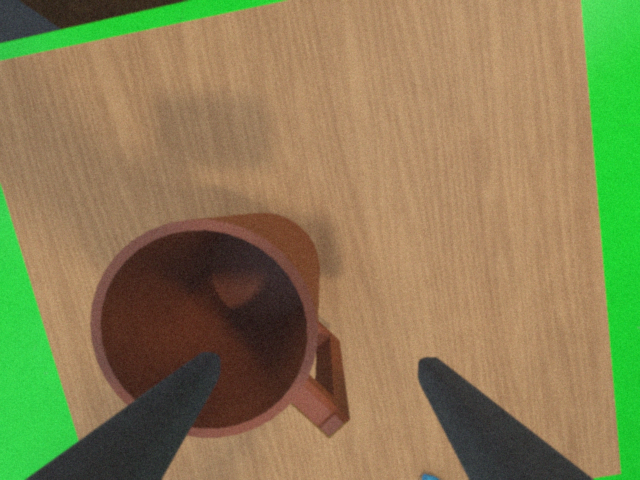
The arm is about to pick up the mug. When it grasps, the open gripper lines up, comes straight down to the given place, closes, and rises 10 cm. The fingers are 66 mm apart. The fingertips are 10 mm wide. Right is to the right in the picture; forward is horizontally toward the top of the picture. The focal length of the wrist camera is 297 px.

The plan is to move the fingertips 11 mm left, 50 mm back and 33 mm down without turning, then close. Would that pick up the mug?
No.

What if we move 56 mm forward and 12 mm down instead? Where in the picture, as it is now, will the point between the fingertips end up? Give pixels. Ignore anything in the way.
(319, 199)

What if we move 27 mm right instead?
(399, 367)

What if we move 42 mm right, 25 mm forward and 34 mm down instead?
(415, 271)
